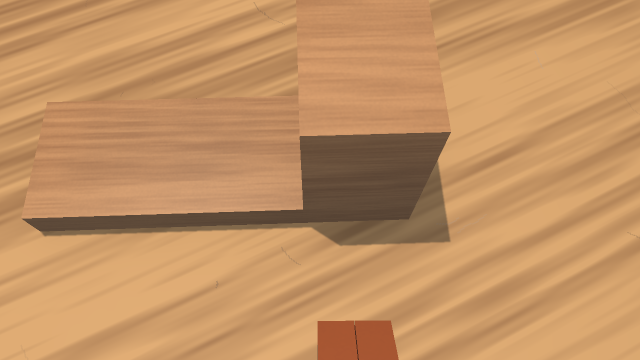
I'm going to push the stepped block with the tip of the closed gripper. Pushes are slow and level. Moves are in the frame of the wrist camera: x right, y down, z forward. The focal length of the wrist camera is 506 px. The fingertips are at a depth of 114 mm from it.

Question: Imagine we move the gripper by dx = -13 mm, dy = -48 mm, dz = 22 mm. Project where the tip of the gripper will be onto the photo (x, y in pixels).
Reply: (297, 144)

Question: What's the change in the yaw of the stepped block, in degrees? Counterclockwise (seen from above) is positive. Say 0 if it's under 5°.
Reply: 0
